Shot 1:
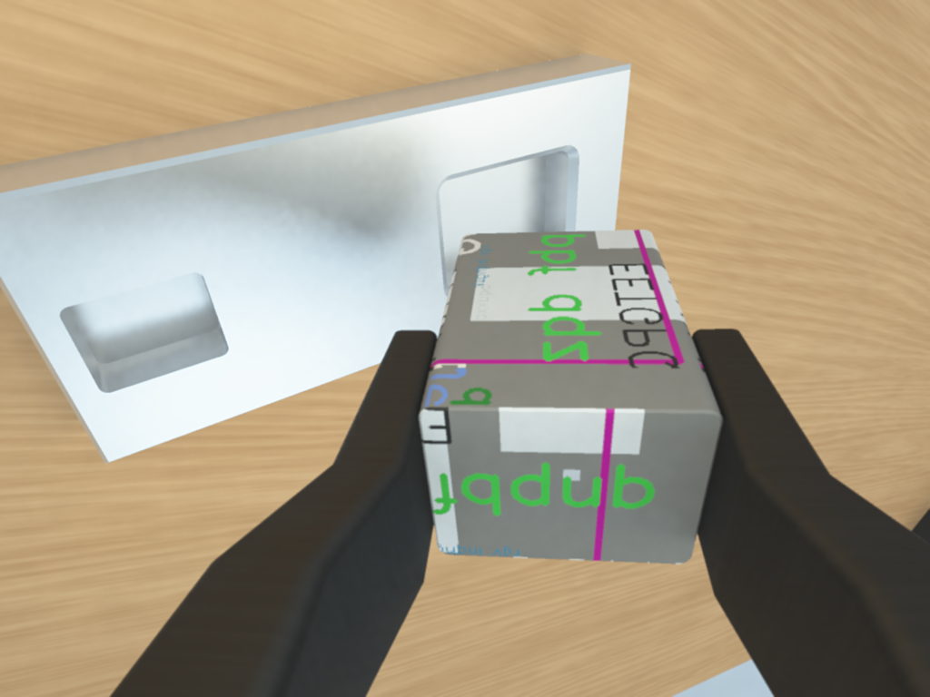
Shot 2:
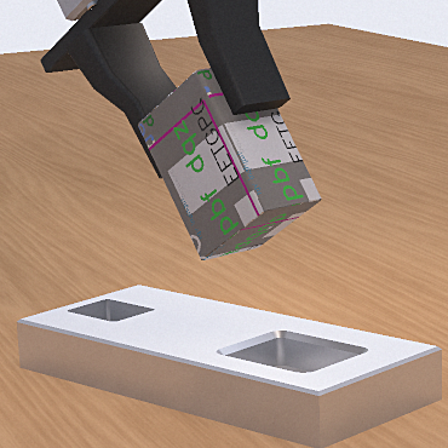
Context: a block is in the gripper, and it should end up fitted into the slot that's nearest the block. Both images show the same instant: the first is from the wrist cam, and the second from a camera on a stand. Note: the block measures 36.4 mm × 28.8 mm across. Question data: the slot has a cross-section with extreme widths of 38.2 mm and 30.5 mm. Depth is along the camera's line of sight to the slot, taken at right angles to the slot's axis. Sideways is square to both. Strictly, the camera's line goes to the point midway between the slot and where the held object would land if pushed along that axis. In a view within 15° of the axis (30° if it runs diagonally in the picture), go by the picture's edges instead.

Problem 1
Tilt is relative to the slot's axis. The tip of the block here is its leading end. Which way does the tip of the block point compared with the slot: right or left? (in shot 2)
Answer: Right

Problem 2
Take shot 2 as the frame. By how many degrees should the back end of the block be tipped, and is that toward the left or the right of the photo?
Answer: 23°, toward the right.

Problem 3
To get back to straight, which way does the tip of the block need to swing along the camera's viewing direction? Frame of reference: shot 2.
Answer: Away from the camera

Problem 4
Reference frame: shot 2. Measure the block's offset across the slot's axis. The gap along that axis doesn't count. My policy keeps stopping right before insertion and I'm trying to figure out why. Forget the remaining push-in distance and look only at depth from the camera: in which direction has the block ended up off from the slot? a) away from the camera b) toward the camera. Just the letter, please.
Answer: a

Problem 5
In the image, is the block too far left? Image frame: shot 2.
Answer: Yes
